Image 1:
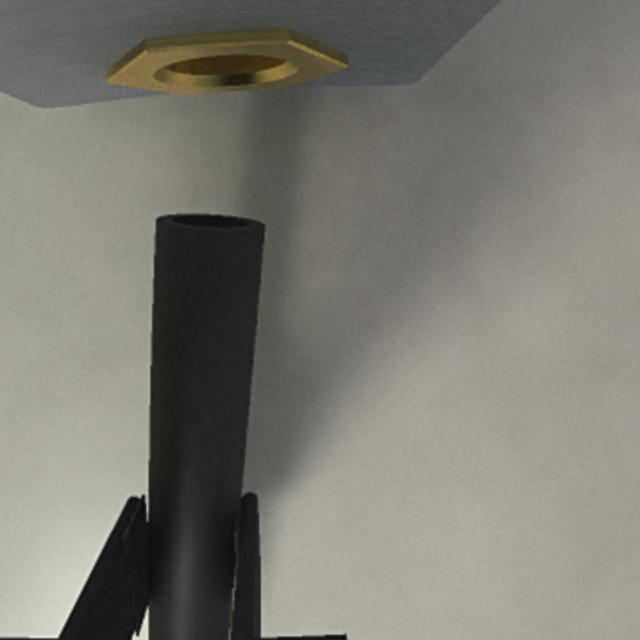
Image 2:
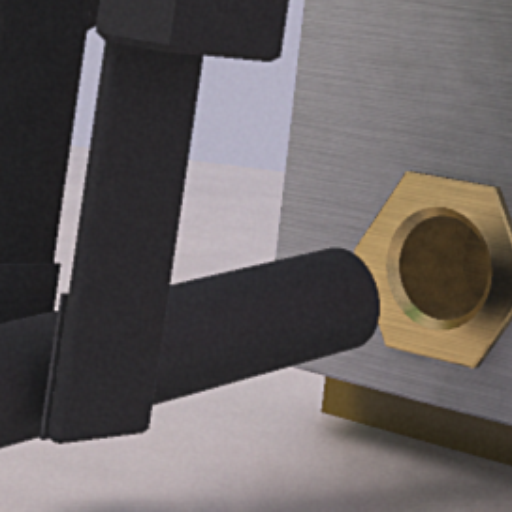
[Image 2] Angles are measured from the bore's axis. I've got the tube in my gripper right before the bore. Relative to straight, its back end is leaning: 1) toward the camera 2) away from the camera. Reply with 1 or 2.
2

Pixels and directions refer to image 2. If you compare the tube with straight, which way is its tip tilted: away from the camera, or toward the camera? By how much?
Toward the camera, 10 degrees

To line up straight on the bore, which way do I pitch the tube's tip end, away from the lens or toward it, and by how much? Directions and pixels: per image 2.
Away from the lens, 10°

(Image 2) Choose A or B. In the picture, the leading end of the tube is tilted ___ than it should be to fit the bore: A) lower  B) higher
B

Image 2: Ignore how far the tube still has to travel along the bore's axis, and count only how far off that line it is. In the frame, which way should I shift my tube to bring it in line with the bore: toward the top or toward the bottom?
top

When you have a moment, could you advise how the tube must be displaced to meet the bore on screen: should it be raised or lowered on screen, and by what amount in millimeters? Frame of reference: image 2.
Raised, 3.4 mm

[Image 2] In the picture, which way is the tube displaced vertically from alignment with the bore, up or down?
Down

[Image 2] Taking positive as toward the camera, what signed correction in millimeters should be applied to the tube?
+4.9 mm

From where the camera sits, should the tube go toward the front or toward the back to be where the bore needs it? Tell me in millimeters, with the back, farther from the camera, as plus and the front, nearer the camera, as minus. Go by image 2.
-4.9 mm

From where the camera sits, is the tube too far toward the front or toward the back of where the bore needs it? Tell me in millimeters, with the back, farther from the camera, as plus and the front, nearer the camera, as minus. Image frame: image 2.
+4.9 mm
